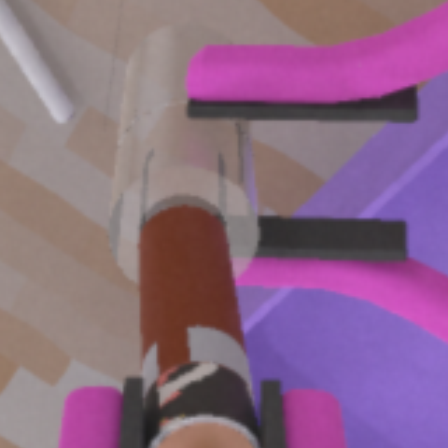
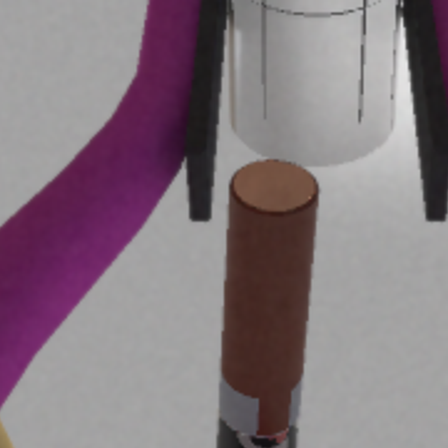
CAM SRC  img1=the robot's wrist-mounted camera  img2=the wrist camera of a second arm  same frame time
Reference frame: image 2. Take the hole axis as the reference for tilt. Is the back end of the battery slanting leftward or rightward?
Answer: It slants leftward.
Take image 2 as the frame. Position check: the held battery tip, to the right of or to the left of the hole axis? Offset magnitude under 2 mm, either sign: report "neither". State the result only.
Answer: left
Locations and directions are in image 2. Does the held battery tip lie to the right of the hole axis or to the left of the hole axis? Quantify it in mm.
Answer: left, 4 mm
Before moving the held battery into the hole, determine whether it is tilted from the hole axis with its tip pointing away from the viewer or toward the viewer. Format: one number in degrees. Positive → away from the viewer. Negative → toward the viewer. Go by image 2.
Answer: 3
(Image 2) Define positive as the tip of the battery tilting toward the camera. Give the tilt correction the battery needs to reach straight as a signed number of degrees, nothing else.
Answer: 3
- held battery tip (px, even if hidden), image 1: (183, 244)
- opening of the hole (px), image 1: (183, 234)
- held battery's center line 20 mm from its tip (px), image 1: (191, 331)
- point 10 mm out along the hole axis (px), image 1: (182, 276)
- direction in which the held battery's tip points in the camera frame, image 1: [-0.03, -0.52, 0.85]
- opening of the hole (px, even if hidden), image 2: (312, 113)
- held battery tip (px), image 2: (274, 184)
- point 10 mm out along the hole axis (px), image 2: (311, 182)
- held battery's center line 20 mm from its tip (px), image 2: (265, 316)
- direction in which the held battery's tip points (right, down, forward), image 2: [0.06, -0.90, -0.42]
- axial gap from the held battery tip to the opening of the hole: 10 mm
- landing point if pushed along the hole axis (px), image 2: (274, 113)
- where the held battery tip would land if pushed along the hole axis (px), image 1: (183, 203)
